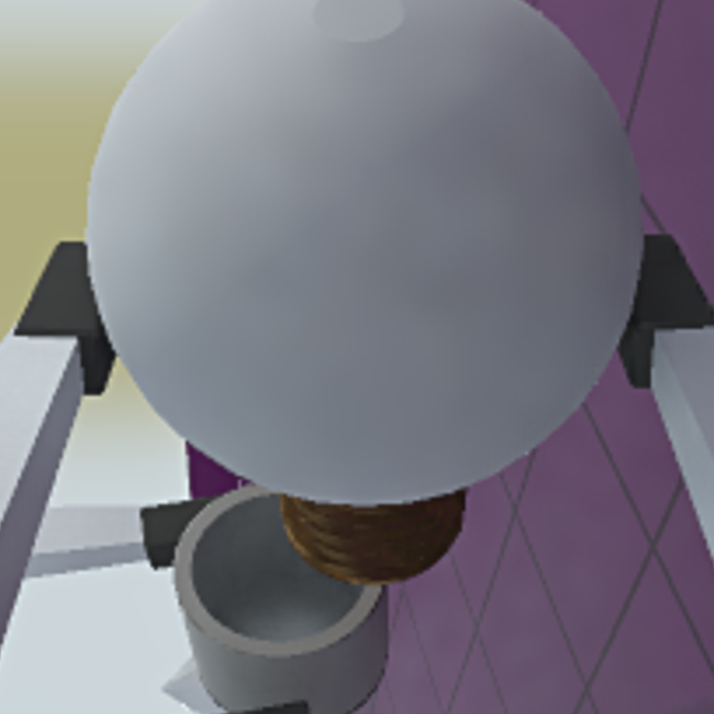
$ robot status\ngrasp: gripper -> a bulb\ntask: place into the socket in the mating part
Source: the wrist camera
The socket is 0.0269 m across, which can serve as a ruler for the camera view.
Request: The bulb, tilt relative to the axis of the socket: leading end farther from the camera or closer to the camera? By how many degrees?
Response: 3.5° farther

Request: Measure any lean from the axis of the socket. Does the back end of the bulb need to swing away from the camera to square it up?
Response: Yes

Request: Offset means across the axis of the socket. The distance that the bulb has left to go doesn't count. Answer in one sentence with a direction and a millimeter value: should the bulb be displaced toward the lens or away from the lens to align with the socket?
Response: It should be displaced 2.4 mm away from the lens.

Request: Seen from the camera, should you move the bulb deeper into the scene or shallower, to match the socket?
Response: Deeper

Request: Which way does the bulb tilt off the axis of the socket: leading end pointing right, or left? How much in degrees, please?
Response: 0.5° right

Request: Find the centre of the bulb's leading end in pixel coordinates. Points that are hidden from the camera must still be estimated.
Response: [373, 509]

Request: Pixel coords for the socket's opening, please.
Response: [279, 565]

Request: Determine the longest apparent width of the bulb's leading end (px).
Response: 169

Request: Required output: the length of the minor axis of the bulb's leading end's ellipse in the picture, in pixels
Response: 142

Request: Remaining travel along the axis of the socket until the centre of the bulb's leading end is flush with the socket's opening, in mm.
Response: 17.7 mm

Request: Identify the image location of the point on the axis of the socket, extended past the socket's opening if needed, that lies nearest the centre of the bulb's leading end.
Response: [271, 502]

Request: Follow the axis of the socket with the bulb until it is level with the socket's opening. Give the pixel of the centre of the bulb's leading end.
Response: [375, 571]

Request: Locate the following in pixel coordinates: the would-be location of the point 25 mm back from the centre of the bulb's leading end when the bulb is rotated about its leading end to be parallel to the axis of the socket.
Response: [371, 402]

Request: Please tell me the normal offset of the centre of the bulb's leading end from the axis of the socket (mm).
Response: 14.4
